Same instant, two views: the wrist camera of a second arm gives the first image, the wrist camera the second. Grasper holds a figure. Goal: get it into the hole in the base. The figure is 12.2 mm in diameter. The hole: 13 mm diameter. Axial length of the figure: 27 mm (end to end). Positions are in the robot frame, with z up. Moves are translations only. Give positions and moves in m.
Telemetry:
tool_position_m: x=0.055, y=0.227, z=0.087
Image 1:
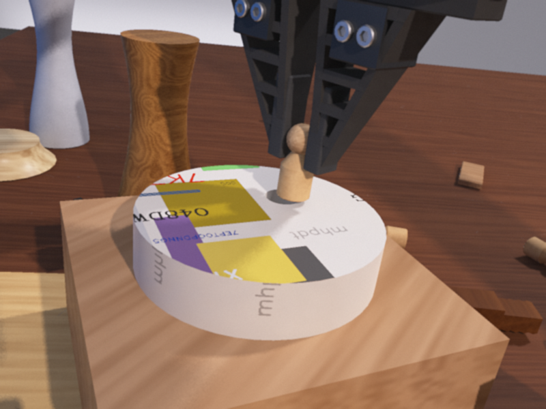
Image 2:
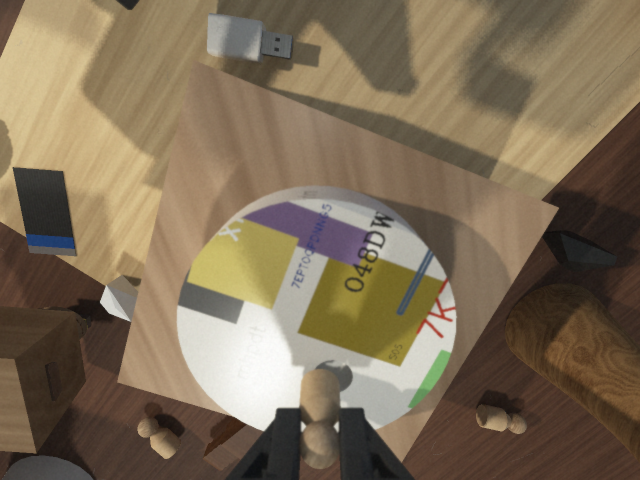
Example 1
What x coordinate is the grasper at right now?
0.055 m
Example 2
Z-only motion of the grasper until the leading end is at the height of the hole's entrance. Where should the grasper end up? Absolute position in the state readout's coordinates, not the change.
x=0.055, y=0.227, z=0.085
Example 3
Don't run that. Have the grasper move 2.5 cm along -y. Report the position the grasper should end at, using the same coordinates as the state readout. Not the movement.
x=0.055, y=0.202, z=0.087
